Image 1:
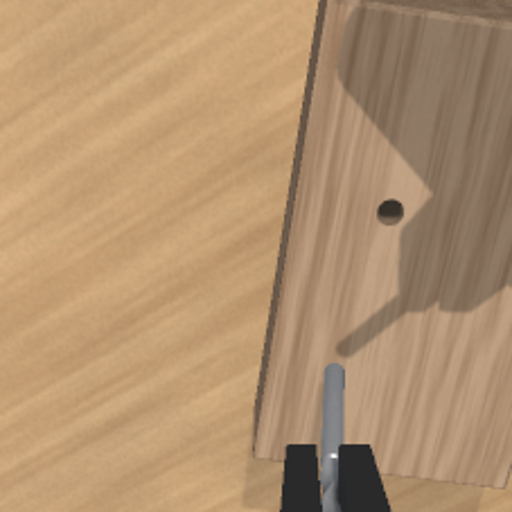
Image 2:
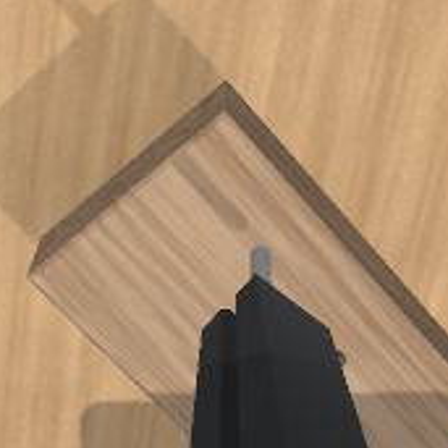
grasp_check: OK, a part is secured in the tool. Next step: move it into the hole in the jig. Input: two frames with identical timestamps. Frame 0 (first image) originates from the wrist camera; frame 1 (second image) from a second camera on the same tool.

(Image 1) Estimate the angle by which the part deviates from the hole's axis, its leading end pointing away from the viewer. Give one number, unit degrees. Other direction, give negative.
-3

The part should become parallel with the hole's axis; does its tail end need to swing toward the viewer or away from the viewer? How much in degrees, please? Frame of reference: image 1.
3° toward

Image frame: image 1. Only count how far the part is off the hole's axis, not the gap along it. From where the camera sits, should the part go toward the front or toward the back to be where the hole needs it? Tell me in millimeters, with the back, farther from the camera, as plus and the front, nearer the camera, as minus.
-21.8 mm

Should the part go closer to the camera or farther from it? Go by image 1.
Closer

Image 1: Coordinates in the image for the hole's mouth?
(390, 213)

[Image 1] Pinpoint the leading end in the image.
(334, 370)

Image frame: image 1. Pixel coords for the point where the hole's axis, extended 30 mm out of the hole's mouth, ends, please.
(412, 295)

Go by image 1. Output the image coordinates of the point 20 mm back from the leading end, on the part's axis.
(332, 442)

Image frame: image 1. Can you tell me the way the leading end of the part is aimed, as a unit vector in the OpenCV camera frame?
[0.07, -0.61, 0.79]

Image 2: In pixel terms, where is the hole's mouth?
(334, 360)

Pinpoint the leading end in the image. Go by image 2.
(260, 254)

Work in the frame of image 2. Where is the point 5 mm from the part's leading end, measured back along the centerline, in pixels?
(260, 265)

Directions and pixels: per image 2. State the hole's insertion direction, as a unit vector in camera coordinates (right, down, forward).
[0.05, -0.49, 0.87]

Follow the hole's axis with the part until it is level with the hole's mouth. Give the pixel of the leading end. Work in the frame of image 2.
(260, 245)

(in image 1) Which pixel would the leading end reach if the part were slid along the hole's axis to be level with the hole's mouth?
(333, 359)
